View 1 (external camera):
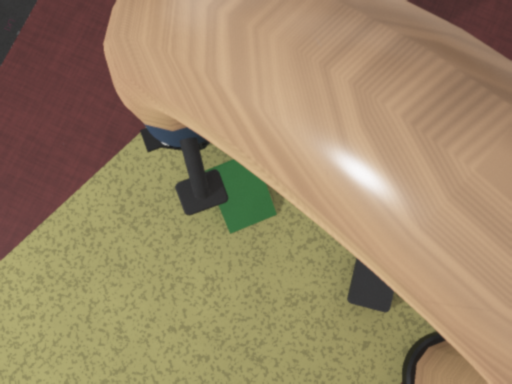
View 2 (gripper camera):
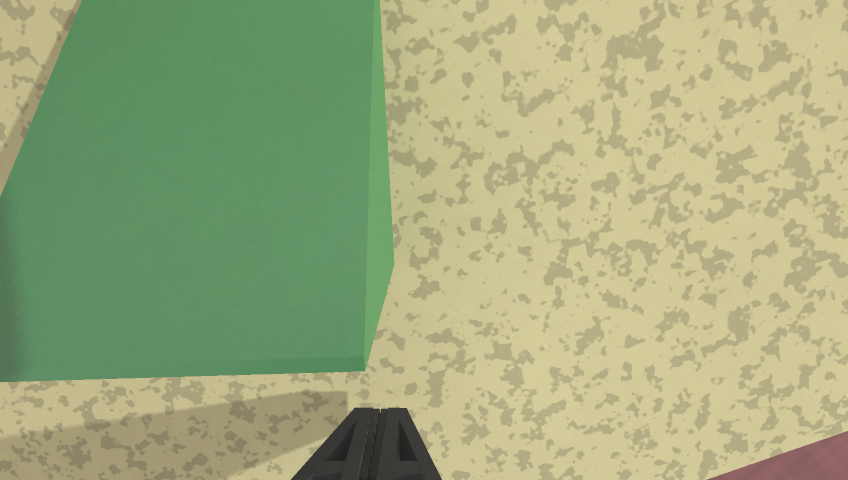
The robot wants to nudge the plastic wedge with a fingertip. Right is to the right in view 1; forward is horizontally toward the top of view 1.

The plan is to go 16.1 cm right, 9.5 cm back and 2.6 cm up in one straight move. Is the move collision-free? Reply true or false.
false
